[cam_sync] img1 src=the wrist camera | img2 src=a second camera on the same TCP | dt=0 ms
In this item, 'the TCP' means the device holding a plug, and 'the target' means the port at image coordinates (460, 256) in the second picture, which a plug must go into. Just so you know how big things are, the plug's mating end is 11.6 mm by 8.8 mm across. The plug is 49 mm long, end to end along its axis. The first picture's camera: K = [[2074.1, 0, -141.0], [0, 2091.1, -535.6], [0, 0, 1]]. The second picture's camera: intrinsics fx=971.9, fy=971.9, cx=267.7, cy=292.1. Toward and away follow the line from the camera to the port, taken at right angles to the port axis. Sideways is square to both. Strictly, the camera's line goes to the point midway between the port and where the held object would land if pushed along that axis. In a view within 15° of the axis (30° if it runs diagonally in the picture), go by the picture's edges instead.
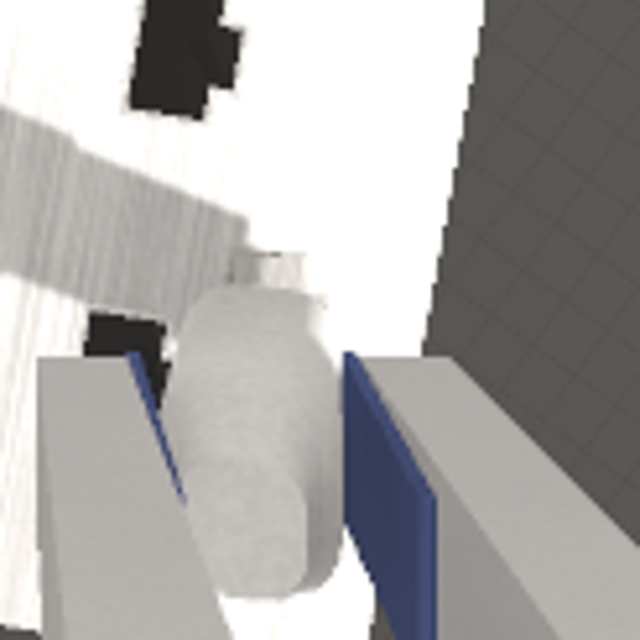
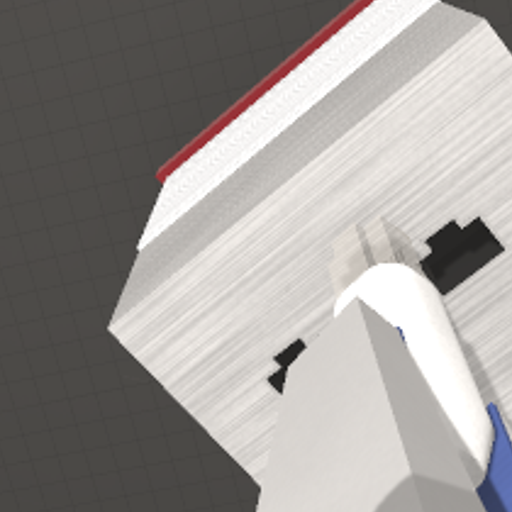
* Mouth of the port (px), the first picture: (117, 381)
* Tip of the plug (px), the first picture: (269, 317)
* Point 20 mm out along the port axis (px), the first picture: (145, 493)
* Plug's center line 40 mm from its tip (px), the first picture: (247, 478)
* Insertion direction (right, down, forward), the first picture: [0.01, -0.03, 1.00]
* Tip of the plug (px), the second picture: (368, 250)
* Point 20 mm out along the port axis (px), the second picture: (486, 300)
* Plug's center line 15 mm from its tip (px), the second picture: (386, 305)
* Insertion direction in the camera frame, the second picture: [0.00, -0.34, 0.94]
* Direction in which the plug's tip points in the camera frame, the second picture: [-0.09, -0.56, 0.82]
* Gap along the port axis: 0.43 cm
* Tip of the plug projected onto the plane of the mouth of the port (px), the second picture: (365, 241)
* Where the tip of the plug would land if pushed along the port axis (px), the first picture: (260, 296)
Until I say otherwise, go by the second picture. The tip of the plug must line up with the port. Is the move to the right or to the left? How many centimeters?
Right, 1.27 cm
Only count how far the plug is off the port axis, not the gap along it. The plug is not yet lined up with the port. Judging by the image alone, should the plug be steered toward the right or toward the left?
Toward the right
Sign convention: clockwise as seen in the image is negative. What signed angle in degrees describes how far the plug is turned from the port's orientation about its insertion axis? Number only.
10
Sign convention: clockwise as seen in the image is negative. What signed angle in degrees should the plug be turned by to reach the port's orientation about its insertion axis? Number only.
-10
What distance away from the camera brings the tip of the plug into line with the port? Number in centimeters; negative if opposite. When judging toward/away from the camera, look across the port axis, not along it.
0.90
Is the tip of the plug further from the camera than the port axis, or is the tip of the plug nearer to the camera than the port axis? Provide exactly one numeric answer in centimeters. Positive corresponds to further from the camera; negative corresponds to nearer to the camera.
-0.90
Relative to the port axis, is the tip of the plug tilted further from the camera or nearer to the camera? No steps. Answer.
Nearer
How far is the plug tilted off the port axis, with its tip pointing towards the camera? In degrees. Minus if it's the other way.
15
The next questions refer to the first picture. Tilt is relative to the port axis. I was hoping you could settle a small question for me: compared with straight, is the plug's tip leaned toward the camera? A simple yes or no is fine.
No
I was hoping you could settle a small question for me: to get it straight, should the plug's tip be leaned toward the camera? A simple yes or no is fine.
Yes
